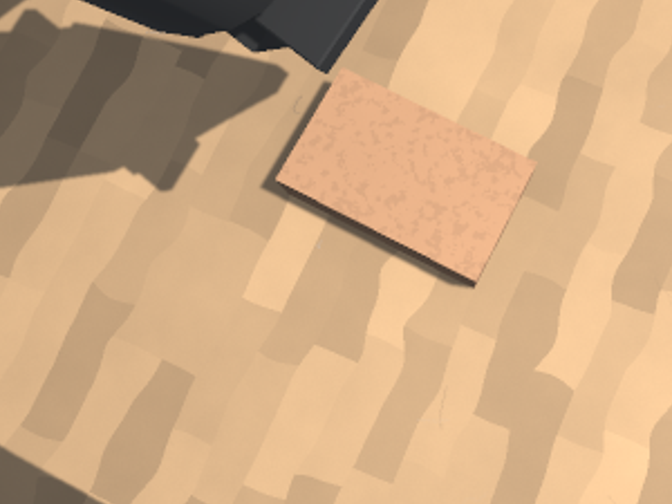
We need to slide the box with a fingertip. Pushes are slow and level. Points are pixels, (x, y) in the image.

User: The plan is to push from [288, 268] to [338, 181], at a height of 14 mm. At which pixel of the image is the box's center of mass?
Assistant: [408, 178]

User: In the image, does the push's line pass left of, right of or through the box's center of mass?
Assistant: Left of it

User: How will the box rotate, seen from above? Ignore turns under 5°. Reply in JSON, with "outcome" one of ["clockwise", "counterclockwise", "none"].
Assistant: {"outcome": "clockwise"}
